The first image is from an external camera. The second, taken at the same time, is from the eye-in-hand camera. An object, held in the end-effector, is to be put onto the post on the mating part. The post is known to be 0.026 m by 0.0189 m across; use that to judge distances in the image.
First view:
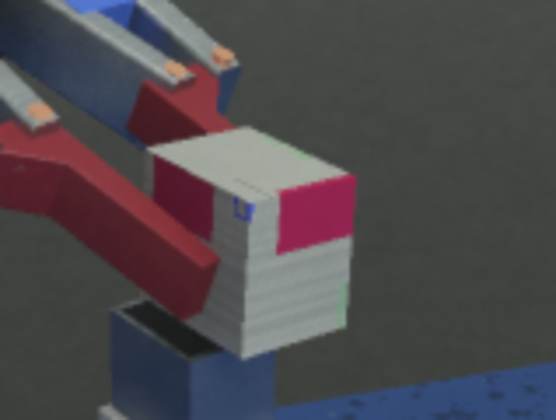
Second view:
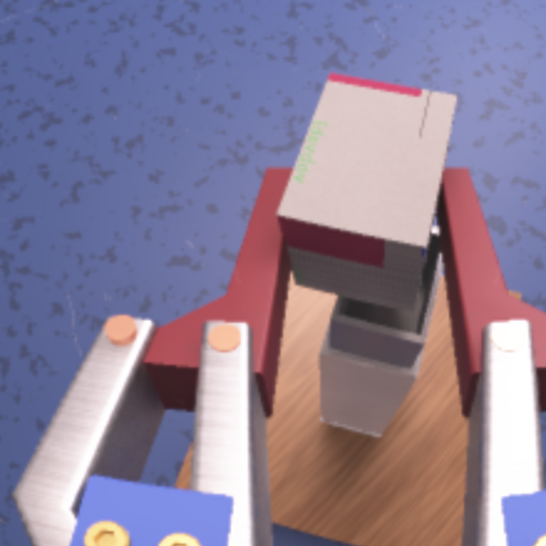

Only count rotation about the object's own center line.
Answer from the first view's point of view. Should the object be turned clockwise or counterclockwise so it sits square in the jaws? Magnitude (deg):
counterclockwise, 14°
